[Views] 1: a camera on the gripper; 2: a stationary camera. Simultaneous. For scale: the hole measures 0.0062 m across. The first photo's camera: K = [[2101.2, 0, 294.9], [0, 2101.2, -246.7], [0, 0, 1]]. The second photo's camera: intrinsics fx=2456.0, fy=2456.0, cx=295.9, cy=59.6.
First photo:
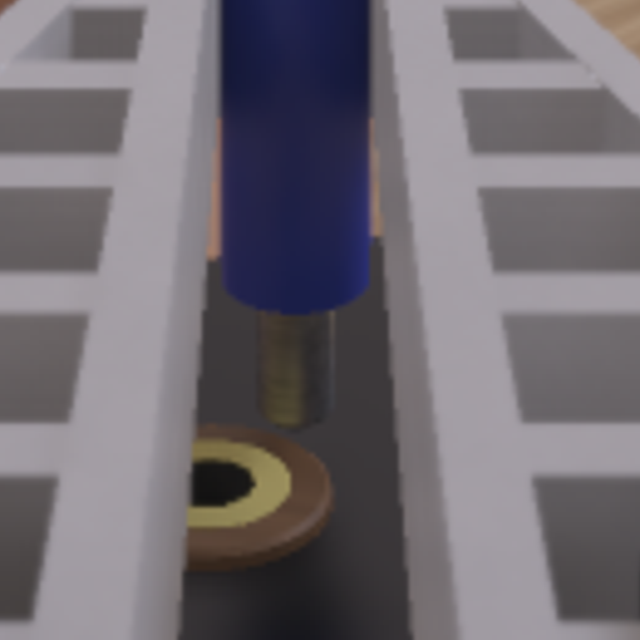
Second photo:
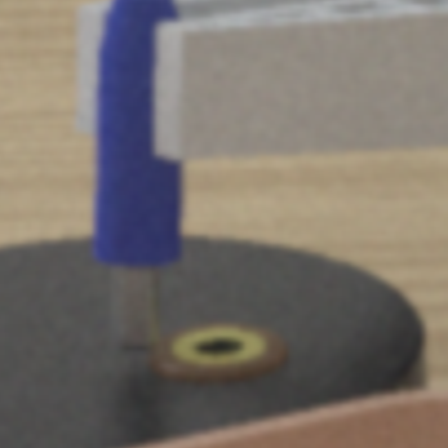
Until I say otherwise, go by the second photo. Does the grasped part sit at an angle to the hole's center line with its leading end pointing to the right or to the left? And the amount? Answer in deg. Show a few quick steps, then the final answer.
Leading end at (135, 346)
30 mm back along its center line: (141, 95)
If it were straight, that would be at (123, 99)
The difference has a component of 17.8 px to the right
At about 8.73 px/mm, that's 17.8 / 8.73 = 2.0 mm
Its rear end leans asin(2.0 / 30) = 4° that way, so its leading end points to the left
So: Left, 4 degrees
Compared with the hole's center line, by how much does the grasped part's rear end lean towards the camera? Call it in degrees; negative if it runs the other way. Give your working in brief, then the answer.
Leading end at (135, 346)
30 mm back along its center line: (141, 95)
If it were straight, that would be at (123, 99)
The difference has a component of 3.5 px further from the camera
At about 2.18 px/mm, that's 3.5 / 2.18 = 1.6 mm
Its rear end leans asin(1.6 / 30) = 3° that way, so its leading end points nearer to the camera
So: -3
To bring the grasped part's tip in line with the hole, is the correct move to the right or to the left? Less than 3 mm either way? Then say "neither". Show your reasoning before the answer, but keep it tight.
Leading end at (135, 346), hole at (218, 347)
Gap along the axis ≈ 0.8 mm
Pushed straight in, it lands at (135, 352)
Its miss has a component of 83.2 px to the left
Scale that way ≈ 8.51 px/mm
Offset = 83.2 / 8.51 = 9.8 mm
So: Right
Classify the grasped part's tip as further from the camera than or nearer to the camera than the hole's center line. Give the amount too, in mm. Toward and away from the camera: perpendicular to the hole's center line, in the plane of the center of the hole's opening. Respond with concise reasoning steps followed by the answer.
The second photo: leading end at (135, 346), hole at (218, 347)
The first photo: leading end at (295, 414), hole at (208, 483)
Let g be the gap along the axis, d the offset away from the second photo's camera, and s the offset to the right in the second photo
s ≈ -9.8 mm
In the second photo it looks 0.5 mm out along the axis: 0.94 g + 0.35 d + 0.01 s = 0.5
In the first photo it looks 6.1 mm across the axis (right is positive): 0.75 d - 0.66 s = 6.1
Solving: g = 0.8 mm, d = -0.5 mm
So: Nearer, 0.5 mm
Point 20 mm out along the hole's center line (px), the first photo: (206, 202)
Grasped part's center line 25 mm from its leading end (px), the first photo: (295, 88)
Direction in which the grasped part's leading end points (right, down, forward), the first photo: [0.00, 0.96, 0.27]
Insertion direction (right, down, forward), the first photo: [0.00, 0.98, 0.19]
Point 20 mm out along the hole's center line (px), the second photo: (212, 184)
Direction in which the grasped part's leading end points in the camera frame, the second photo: [-0.04, 0.98, 0.18]
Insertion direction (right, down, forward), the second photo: [0.03, 0.97, 0.24]
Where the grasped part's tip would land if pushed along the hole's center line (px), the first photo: (295, 424)
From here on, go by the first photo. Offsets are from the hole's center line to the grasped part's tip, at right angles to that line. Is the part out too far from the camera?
Yes
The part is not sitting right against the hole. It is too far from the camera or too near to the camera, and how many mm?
Too far from the camera, by 7.7 mm.
